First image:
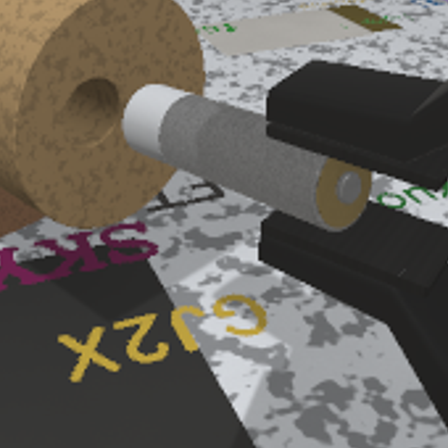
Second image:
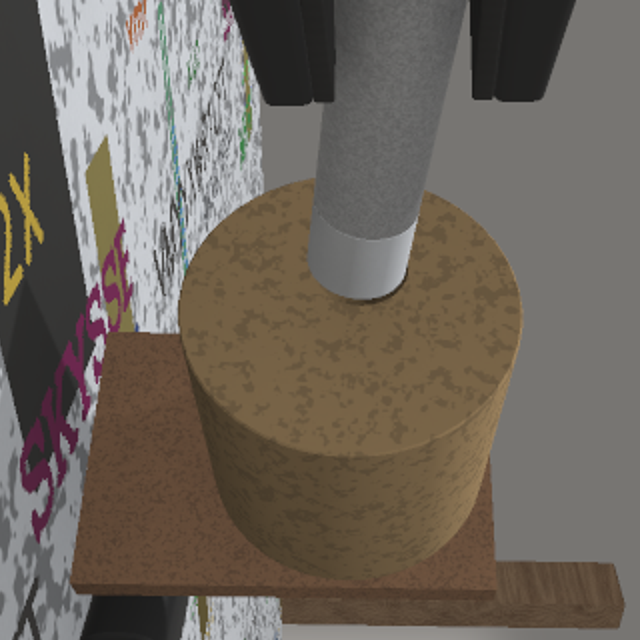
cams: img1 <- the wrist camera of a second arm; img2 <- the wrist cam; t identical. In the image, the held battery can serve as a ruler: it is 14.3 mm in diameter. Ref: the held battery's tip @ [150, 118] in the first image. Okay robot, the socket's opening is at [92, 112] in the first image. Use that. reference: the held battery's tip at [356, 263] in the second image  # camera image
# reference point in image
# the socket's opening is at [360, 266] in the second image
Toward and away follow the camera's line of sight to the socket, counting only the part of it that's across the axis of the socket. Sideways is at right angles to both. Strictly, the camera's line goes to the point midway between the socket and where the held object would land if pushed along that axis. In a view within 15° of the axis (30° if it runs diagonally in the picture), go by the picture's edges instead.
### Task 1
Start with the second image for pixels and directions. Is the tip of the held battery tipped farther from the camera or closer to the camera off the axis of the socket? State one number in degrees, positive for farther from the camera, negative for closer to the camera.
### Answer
-4.8
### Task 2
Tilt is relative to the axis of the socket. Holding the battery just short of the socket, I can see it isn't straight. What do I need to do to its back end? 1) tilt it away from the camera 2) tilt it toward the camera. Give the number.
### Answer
2
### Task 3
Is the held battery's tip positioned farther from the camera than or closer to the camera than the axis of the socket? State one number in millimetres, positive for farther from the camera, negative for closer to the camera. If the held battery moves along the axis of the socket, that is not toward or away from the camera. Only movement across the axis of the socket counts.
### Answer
-7.2
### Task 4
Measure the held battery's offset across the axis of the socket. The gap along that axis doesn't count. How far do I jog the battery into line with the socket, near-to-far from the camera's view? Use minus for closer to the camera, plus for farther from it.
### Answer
+7.2 mm
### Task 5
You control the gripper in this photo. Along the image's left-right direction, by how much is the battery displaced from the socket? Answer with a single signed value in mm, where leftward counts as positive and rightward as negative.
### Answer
+0.7 mm
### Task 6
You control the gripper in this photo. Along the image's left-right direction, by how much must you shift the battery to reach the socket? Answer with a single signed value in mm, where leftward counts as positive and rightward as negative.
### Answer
-0.7 mm
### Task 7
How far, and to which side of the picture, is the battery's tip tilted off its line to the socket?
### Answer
5.9° to the left
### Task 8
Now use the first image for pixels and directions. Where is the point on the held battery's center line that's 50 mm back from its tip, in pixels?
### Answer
[345, 186]
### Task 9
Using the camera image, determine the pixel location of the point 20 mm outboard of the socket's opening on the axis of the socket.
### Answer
[158, 142]
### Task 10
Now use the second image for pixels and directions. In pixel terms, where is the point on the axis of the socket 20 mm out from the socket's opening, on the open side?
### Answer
[363, 174]
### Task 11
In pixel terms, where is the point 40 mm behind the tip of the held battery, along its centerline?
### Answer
[398, 9]
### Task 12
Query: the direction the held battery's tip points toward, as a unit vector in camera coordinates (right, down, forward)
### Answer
[-0.14, 0.52, 0.84]
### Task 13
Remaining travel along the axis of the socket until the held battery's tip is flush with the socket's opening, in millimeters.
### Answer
9.7 mm
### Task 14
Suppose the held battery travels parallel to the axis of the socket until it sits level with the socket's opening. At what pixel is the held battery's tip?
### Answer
[355, 304]
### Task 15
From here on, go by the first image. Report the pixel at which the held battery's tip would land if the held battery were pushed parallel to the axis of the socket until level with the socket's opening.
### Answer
[119, 105]
